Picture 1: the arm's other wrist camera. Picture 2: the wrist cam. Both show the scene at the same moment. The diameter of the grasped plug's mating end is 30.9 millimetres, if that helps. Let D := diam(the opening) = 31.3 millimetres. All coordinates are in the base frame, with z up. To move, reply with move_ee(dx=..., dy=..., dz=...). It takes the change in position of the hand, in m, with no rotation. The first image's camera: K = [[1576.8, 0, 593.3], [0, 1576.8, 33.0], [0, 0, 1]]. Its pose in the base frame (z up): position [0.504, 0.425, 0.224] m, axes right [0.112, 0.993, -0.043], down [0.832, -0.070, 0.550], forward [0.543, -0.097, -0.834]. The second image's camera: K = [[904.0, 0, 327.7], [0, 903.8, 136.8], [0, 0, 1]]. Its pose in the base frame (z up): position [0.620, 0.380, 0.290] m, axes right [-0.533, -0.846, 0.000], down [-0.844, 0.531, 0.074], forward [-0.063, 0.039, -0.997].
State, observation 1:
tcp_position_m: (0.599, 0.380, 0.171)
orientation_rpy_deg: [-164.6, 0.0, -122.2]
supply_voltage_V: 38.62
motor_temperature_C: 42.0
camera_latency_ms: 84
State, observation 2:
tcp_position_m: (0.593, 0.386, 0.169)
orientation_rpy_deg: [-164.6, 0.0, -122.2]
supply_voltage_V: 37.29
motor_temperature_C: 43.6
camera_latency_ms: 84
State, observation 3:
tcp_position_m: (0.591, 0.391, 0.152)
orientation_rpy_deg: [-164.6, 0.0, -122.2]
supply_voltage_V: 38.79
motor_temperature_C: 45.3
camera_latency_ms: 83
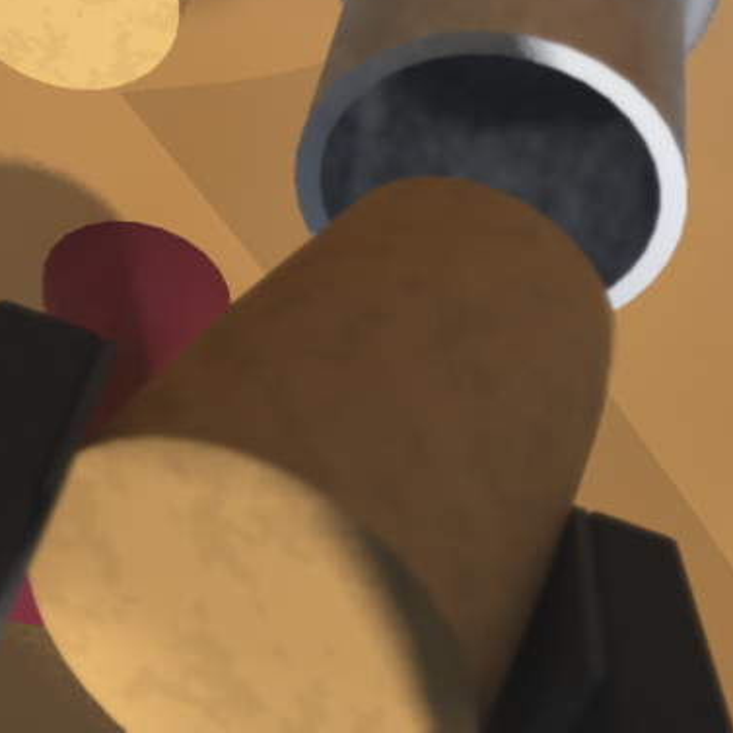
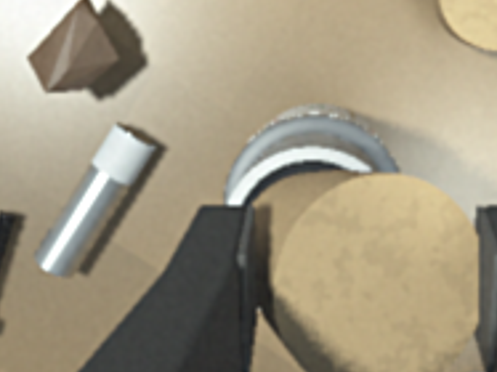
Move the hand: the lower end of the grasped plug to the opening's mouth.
move_ee(dx=-0.001, dy=0.001, dz=-0.015)
